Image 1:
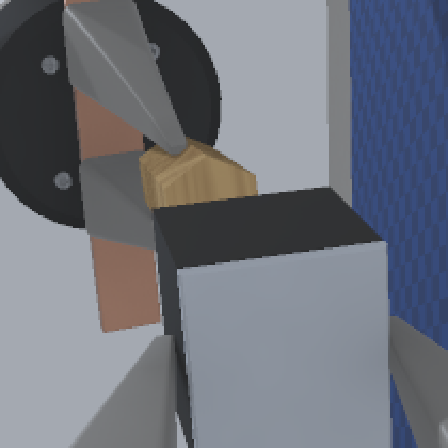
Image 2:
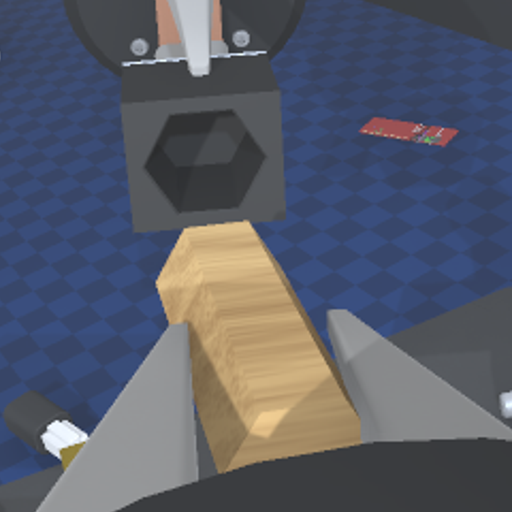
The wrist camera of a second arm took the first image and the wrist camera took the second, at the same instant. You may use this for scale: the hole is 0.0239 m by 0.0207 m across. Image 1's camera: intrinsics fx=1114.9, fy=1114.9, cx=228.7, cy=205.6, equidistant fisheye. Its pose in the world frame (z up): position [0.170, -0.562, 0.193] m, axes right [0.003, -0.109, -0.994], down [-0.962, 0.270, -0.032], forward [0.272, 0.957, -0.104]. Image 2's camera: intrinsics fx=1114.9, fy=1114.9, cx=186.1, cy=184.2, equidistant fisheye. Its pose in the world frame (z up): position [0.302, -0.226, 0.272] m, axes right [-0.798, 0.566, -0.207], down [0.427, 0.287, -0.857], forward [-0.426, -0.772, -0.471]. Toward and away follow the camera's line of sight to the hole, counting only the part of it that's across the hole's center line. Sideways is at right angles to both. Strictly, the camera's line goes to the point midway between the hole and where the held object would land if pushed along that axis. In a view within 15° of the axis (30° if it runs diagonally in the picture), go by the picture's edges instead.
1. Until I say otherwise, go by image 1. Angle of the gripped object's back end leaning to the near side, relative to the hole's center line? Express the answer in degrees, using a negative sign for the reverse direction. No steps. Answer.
-7.3

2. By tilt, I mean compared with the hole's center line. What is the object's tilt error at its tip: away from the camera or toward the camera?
The tip is off by 7.3° toward the camera.

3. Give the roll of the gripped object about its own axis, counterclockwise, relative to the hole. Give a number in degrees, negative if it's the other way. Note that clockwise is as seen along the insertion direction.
-1.6

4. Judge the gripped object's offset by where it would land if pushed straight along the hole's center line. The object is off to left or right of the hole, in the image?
Right

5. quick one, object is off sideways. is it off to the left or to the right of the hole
to the right
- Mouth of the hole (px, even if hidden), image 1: (248, 291)
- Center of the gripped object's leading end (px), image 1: (213, 208)
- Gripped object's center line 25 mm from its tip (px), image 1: (195, 190)
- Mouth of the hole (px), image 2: (205, 163)
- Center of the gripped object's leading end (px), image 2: (218, 274)
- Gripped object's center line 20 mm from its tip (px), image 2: (245, 335)
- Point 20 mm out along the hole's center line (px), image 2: (210, 204)
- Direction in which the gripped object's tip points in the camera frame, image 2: [-0.17, -0.37, 0.91]
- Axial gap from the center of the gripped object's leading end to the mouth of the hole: 43.4 mm
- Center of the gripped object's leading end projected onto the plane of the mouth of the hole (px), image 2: (205, 173)
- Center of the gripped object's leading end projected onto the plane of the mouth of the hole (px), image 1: (261, 289)
